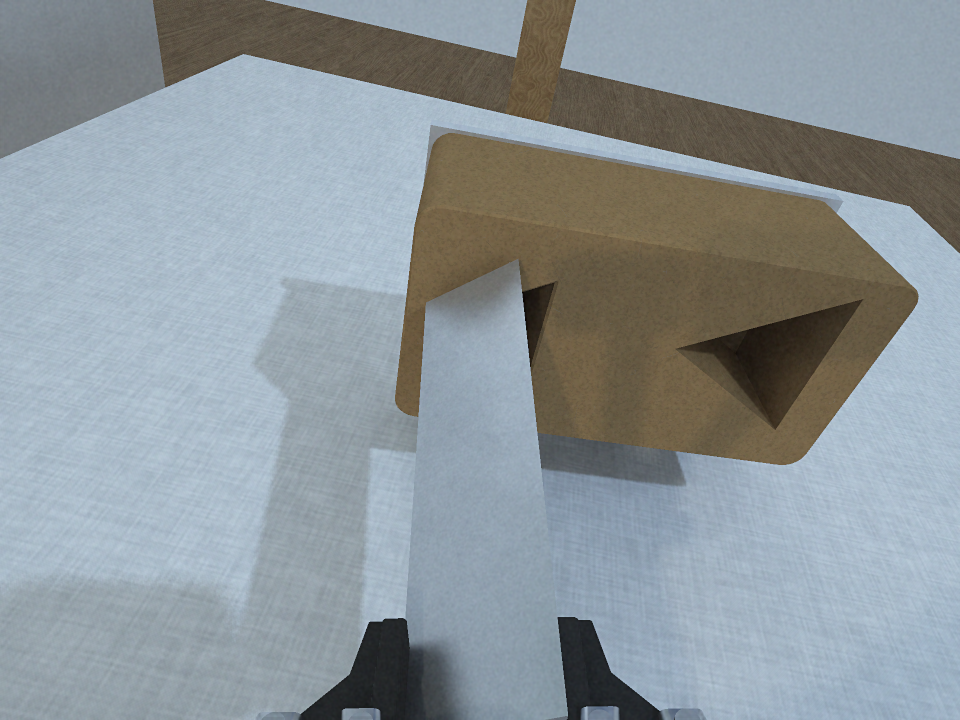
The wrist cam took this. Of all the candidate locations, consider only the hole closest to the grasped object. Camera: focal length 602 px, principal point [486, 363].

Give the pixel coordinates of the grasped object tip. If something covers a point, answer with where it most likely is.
[486, 301]

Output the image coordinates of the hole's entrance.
[512, 324]

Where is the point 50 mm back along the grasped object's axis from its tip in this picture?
[490, 414]

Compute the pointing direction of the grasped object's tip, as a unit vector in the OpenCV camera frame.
[-0.03, -0.72, 0.70]

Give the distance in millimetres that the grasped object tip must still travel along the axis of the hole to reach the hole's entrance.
4 mm

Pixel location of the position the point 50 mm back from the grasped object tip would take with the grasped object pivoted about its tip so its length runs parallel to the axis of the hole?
[484, 399]

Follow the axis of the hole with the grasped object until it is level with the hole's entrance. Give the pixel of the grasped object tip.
[486, 296]

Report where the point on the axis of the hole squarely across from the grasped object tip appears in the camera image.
[512, 329]

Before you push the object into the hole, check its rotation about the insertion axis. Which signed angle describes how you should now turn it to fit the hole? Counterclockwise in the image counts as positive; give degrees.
-10°

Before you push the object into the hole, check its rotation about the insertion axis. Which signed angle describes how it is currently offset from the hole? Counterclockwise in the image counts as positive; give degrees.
+10°

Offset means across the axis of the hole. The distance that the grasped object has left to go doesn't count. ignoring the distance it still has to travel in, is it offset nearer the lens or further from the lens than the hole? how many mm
nearer the lens, 12 mm

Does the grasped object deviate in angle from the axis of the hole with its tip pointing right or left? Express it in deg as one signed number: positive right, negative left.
-2

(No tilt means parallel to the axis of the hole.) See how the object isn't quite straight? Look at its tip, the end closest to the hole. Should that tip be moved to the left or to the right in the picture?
Right

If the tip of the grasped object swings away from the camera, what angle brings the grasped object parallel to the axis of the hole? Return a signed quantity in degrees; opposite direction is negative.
7
